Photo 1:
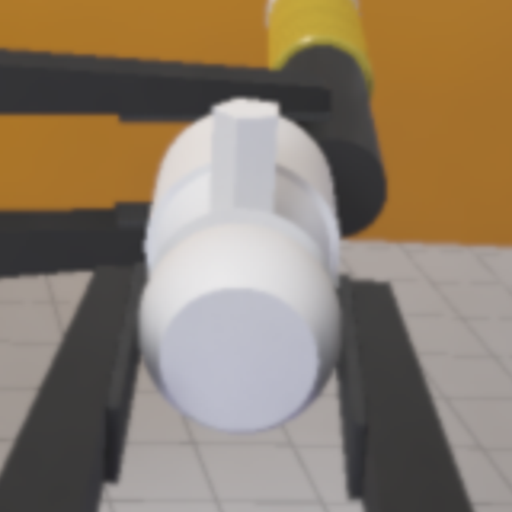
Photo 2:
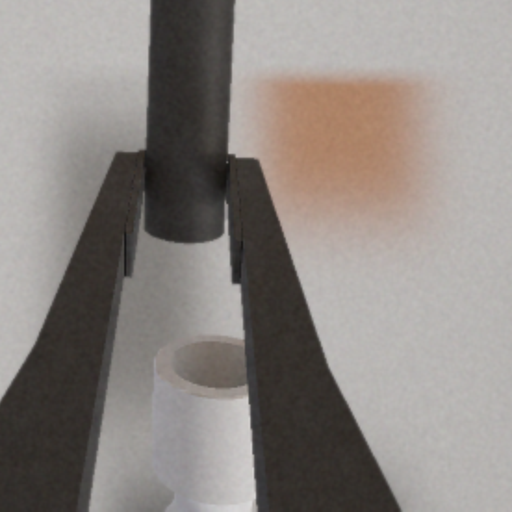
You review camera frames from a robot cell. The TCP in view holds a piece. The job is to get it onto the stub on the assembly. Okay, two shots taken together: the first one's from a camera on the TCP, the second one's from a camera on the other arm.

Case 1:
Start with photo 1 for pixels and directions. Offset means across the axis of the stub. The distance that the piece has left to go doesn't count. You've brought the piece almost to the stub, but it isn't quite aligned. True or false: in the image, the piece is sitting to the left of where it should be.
True
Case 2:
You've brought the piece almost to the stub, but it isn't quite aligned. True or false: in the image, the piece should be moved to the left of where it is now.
False
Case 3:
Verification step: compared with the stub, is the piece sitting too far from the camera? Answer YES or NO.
NO
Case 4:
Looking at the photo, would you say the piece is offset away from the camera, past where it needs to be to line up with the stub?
No
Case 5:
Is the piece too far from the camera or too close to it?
Too close to the camera, by 8 mm.
